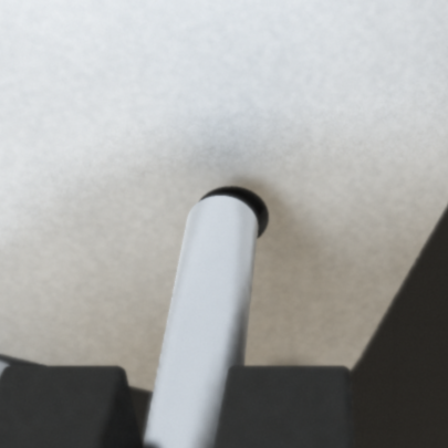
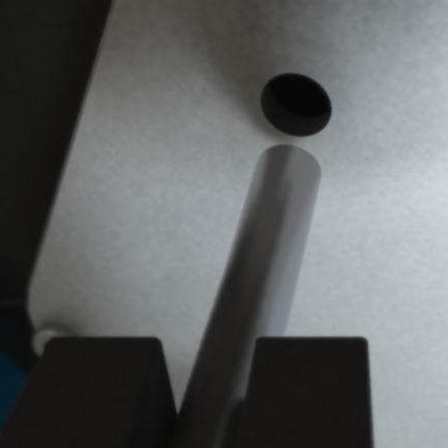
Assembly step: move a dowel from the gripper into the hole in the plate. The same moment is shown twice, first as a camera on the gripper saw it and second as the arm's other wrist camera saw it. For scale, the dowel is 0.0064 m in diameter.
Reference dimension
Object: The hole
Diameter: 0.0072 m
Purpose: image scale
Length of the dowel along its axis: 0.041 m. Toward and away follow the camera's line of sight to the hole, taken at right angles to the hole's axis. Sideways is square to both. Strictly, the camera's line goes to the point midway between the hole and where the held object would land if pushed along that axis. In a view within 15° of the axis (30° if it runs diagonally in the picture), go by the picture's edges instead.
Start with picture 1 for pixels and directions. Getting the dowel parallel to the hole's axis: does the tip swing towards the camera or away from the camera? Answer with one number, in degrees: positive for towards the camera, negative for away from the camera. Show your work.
Tip at (223,222)
20 mm back along its center line: (202,361)
If it were straight, that would be at (218,370)
The difference has a component of 8.4 px towards the camera
At about 9.62 px/mm, that's 8.4 / 9.62 = 0.9 mm
Its rear end leans asin(0.9 / 20) = 3° that way, so its tip points away from the camera
So: 3
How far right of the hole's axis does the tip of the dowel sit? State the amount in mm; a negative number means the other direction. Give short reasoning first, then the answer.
Tip at (223,222), hole at (231,217)
Gap along the axis ≈ 5.9 mm
Pushed straight in, it lands at (224,187)
Its miss has a component of 8.5 px left
Scale that way ≈ 10.51 px/mm
Offset = 8.5 / 10.51 = 0.8 mm
So: -0.8
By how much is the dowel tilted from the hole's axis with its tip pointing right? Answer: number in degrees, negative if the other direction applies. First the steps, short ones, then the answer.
Tip at (223,222)
20 mm back along its center line: (202,361)
If it were straight, that would be at (218,370)
The difference has a component of 16.4 px left
At about 13.15 px/mm, that's 16.4 / 13.15 = 1.2 mm
Its rear end leans asin(1.2 / 20) = 3° that way, so its tip points right
So: 3
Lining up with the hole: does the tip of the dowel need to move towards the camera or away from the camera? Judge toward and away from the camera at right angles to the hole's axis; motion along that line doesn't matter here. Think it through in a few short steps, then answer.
Picture 1: tip at (223,222), hole at (231,217)
Picture 2: tip at (289,168), hole at (296,105)
Let g be the gap along the axis, d the offset away from picture 1's camera, and s the offset to the right in picture 1
s ≈ -0.8 mm
In picture 1 it looks 0.5 mm out along the axis: 0.57 g + 0.82 d + 0.01 s = 0.5
In picture 2 it looks 5.8 mm out along the axis: 0.54 g - 0.8 d + 0.25 s = 5.8
Solving: g = 5.9 mm, d = -3.5 mm
So: away
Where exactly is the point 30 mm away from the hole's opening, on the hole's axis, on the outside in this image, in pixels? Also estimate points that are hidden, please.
(228,439)
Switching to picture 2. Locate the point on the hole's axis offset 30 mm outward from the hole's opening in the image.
(211,302)
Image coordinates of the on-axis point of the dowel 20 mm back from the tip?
(250,312)
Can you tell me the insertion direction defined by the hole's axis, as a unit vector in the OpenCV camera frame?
[0.12, -0.63, 0.77]
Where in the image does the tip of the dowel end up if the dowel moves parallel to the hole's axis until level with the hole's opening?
(302,136)
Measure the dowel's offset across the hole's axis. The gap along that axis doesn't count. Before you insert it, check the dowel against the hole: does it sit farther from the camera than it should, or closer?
Farther
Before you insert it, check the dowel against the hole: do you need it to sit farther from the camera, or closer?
Closer
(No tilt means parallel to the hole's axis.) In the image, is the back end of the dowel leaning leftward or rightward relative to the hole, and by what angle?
Rightward, 4°
